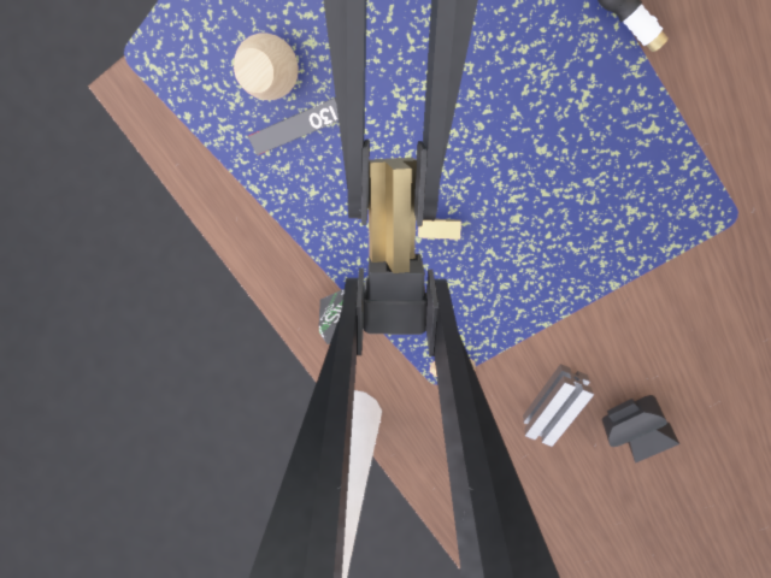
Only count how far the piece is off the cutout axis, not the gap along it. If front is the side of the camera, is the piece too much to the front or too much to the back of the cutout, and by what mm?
Too much to the front, 2.2 mm.
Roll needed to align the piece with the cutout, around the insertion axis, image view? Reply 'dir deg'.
cw 13.1
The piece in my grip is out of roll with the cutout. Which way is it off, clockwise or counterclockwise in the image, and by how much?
Counterclockwise, by 13.1°.
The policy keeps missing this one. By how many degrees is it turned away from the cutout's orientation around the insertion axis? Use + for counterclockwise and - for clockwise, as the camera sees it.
13.1°
